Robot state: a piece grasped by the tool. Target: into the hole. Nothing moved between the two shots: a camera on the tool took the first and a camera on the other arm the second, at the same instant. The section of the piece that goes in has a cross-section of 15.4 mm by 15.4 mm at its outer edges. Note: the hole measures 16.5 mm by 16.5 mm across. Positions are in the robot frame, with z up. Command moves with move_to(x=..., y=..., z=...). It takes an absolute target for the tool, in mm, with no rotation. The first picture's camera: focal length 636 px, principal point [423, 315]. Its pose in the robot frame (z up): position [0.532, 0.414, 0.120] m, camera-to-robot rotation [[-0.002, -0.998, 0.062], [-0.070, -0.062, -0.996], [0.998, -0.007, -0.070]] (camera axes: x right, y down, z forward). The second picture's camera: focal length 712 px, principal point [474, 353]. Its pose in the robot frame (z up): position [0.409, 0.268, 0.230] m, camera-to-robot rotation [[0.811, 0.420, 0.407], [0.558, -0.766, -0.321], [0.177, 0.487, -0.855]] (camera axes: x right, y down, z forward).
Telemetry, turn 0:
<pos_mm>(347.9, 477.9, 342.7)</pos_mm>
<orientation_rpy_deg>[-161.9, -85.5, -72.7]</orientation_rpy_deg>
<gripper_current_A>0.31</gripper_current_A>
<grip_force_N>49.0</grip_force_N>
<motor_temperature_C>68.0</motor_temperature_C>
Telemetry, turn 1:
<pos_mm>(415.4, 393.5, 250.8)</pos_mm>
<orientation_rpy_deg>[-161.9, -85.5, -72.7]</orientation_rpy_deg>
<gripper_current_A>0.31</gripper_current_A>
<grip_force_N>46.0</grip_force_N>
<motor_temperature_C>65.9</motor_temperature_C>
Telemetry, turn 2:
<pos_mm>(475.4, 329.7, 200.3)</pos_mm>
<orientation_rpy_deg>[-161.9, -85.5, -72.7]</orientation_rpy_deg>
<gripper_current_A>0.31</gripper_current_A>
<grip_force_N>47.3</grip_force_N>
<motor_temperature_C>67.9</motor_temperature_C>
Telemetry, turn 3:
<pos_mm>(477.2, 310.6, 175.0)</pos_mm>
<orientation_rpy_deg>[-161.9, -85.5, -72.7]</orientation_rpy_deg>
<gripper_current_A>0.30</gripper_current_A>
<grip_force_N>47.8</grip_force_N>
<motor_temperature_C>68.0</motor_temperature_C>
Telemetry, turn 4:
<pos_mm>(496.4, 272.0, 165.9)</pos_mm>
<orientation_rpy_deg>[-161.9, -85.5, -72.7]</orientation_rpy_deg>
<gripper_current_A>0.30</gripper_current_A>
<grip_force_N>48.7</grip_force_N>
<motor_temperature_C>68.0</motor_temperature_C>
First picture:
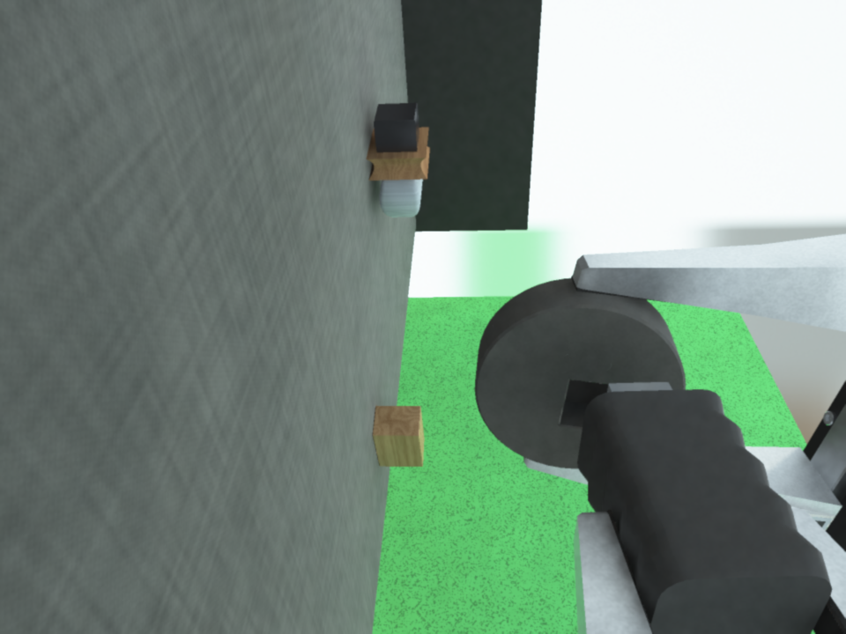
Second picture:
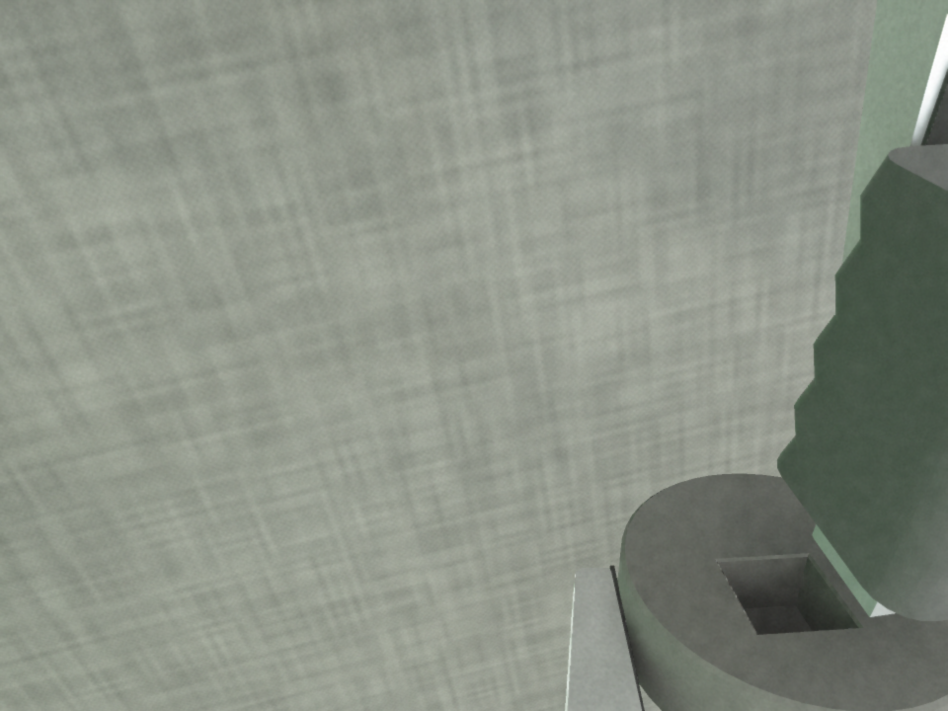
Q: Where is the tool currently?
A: (496.4, 272.0, 165.9)
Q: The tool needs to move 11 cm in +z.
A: move_to(x=496.4, y=272.0, z=275.9)
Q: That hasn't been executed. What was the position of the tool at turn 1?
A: (415.4, 393.5, 250.8)
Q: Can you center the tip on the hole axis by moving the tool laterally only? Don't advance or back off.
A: move_to(x=488.8, y=266.1, z=157.7)
